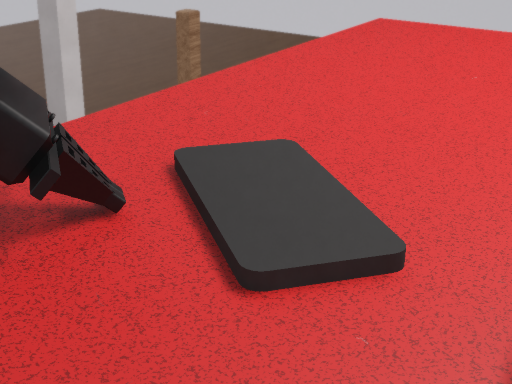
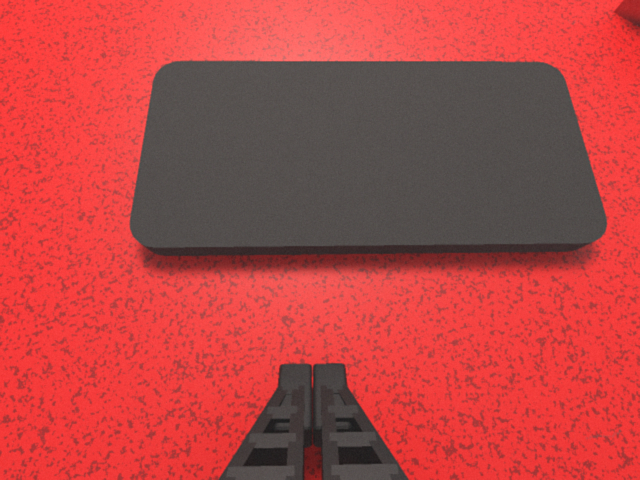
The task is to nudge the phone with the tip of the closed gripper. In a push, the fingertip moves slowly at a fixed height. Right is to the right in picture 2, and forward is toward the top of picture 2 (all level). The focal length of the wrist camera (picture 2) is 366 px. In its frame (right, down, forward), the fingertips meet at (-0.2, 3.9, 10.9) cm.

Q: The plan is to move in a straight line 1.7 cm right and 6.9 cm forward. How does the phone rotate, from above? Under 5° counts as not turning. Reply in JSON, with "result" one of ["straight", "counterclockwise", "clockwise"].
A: {"result": "straight"}
